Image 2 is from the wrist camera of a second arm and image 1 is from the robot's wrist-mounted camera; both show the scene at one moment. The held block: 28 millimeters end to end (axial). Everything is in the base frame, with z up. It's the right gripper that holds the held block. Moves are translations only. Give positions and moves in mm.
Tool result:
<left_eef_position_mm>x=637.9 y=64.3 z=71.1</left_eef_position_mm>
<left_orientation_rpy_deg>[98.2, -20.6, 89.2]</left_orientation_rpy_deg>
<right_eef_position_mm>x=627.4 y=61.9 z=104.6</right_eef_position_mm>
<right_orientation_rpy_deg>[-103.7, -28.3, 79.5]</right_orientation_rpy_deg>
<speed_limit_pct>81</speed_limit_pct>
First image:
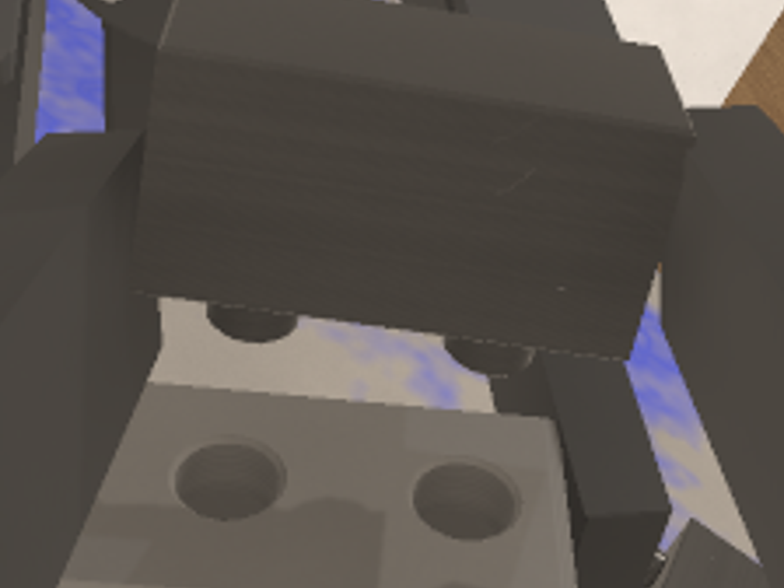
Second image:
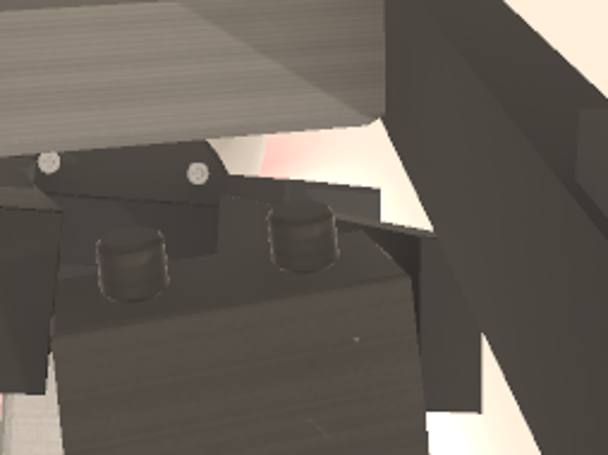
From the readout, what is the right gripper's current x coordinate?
627.4
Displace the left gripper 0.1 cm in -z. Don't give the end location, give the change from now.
x=0.0 y=0.0 z=-1.0
